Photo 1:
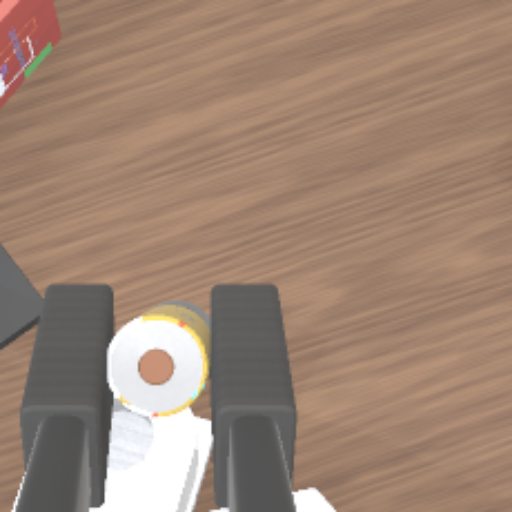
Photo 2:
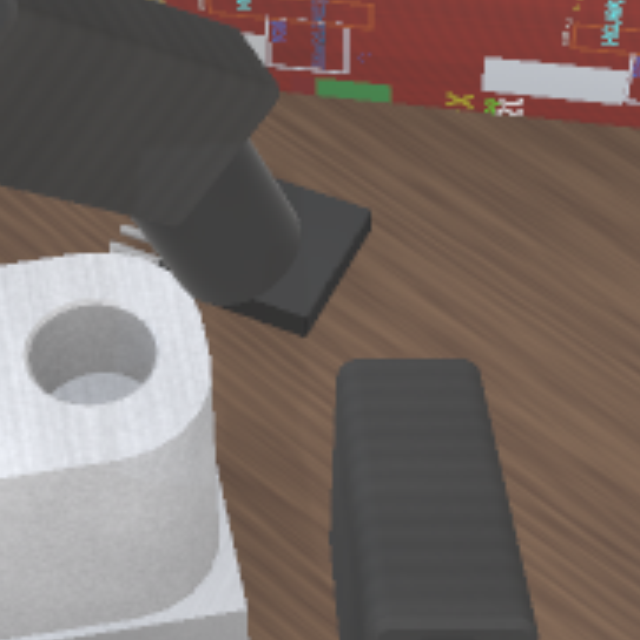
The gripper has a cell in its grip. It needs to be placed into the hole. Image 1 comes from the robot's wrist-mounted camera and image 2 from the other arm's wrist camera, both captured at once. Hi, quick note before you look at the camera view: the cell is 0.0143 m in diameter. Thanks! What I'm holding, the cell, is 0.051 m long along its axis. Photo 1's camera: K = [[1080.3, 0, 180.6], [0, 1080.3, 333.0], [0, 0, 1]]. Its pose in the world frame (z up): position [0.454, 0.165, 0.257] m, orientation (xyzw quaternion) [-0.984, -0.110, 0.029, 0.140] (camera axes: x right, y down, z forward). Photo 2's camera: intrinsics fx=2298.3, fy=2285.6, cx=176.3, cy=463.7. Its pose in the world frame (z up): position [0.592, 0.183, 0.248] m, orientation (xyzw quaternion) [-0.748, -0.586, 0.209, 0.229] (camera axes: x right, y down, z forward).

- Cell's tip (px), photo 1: (176, 338)
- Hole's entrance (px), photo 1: (116, 432)
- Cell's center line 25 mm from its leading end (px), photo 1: (168, 350)
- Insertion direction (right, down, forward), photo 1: [0.03, 0.28, 0.96]
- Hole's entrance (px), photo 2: (92, 351)
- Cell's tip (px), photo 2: (237, 248)
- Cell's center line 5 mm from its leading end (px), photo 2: (220, 223)
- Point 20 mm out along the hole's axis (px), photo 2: (78, 235)
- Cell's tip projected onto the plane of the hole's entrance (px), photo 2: (242, 387)
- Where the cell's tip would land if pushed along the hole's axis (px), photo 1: (180, 370)

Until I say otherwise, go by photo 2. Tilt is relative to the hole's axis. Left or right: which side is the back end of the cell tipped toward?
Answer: Left

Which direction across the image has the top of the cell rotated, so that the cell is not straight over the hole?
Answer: Left

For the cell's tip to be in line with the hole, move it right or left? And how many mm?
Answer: 16.8 mm left

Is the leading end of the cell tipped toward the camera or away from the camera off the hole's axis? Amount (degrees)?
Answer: 7° away

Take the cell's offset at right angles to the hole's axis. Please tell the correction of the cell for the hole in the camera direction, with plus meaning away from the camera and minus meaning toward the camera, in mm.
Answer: +7.1 mm

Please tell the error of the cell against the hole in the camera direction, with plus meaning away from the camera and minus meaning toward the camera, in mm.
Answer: -7.1 mm
